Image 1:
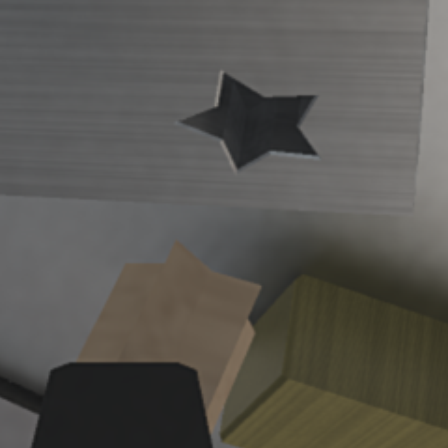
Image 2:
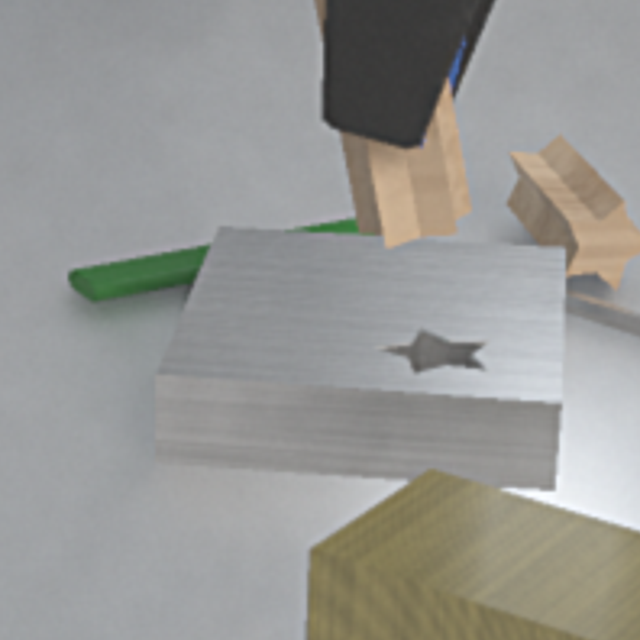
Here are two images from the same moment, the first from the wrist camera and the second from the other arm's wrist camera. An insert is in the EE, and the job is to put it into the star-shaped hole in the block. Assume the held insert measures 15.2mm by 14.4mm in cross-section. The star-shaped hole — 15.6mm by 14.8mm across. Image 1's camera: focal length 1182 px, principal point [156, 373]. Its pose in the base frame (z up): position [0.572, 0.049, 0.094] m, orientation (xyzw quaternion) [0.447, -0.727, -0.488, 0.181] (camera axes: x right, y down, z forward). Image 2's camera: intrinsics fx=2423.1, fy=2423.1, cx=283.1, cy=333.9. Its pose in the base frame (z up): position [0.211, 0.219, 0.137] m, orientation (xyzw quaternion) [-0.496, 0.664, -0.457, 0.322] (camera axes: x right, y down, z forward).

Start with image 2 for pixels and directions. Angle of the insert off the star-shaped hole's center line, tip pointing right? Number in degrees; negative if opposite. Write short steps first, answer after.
Tip at [417, 227]
10 mm back along its center line: [404, 155]
If it were straight, that would be at [421, 154]
The difference has a component of 16.9 px left
At about 7.72 px/mm, that's 16.9 / 7.72 = 2.2 mm
Its tail end leans asin(2.2 / 10) = 13° that way, so its tip points right
So: +13
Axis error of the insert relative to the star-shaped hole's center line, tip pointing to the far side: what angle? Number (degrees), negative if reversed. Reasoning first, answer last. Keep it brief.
If it were straight, the insert would be seen about 71° from end-on
It's seen about 73° from end-on
Its tail end leans 73 - 71 = 2° to the far side, so its tip points to the near side
So: -2
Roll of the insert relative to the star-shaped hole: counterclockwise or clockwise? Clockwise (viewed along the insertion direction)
Clockwise
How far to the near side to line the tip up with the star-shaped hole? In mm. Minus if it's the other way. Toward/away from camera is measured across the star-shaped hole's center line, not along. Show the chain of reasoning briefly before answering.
Image 2: tip at [417, 227], star-shaped hole at [437, 351]
Image 1: tip at [198, 288], star-shaped hole at [253, 126]
Let g be the gap along the axis, d the offset away from image 2's camera, and s the offset to the right in image 2
s ≈ -3.5 mm
In image 2 it looks 16.2 mm out along the axis: 0.93 g + 0.38 d = 16.2
In image 1 it looks 16.7 mm out along the axis: 0.77 g - 0.62 d - 0.15 s = 16.7
Solving: g = 18.6 mm, d = -3.0 mm
So: -3.0
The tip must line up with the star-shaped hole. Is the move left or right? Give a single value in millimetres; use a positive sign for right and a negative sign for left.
+3.5
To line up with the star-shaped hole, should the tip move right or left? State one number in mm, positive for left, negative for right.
-3.5
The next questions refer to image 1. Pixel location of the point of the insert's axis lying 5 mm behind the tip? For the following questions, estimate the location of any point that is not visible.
[179, 328]
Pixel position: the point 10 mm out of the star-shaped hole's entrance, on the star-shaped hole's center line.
[240, 202]
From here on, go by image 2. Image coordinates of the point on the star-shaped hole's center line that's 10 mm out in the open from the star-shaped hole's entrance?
[440, 282]
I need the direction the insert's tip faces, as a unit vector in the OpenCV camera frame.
[0.19, 0.92, 0.33]
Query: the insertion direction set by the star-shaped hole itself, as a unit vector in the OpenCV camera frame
[-0.03, 0.93, 0.38]
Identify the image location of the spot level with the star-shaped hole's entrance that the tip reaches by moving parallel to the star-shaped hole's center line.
[411, 358]
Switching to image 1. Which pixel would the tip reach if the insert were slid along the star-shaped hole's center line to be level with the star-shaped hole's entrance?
[225, 143]
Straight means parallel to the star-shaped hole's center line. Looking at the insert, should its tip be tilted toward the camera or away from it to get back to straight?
away
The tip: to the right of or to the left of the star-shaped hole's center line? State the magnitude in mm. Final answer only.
Left, 2.6 mm
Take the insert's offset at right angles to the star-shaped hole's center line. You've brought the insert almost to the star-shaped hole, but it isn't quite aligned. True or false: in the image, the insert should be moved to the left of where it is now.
False
